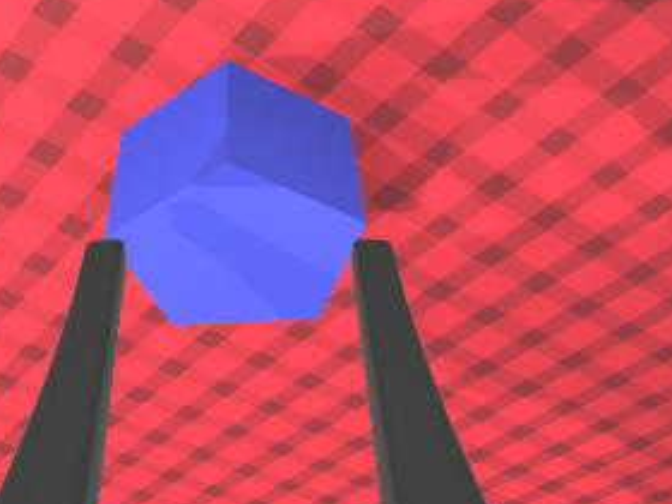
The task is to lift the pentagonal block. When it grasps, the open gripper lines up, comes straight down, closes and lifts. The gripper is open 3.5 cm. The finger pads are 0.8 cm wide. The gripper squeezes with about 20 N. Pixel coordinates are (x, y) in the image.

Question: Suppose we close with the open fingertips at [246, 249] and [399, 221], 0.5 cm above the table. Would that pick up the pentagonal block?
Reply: No.
